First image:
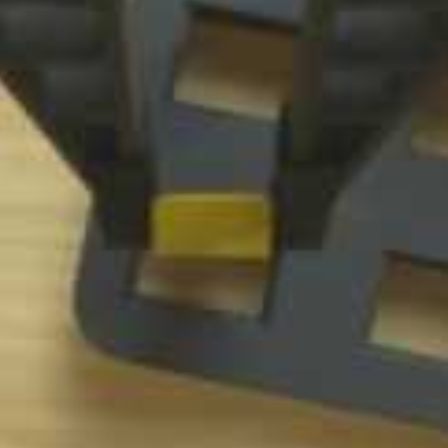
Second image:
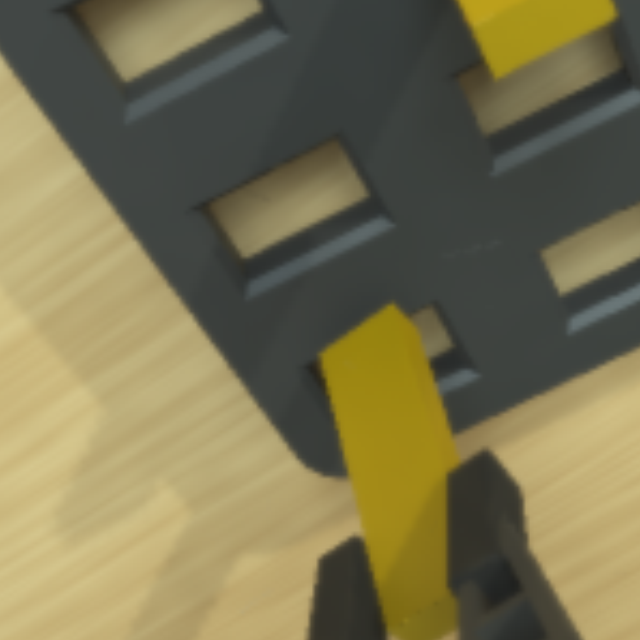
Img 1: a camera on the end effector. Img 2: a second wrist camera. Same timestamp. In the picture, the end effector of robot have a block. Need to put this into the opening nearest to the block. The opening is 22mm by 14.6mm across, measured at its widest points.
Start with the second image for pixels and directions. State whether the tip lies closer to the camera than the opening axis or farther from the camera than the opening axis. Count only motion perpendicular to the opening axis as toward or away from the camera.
closer
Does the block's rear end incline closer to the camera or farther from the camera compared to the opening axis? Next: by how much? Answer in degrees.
farther, 1.5°
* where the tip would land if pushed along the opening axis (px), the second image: (366,335)
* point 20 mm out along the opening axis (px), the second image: (413,455)
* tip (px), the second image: (368,340)
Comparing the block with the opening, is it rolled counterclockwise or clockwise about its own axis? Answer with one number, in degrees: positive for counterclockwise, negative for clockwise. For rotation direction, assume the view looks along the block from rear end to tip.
11.1
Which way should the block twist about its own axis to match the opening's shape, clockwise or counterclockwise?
clockwise
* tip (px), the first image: (217,214)
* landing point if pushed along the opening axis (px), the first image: (217,214)
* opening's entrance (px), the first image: (205,265)
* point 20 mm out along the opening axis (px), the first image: (204,271)
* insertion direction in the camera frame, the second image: [-0.20, -0.68, 0.71]
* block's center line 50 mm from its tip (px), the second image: (435,577)
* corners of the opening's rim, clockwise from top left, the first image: (149,208), (279,236), (260,322), (131,295)
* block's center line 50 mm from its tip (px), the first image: (213,226)
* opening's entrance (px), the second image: (389,373)
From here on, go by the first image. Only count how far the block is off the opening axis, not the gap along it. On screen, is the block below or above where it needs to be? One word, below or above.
above
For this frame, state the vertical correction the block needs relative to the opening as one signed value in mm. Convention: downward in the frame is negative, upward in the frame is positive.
-8 mm
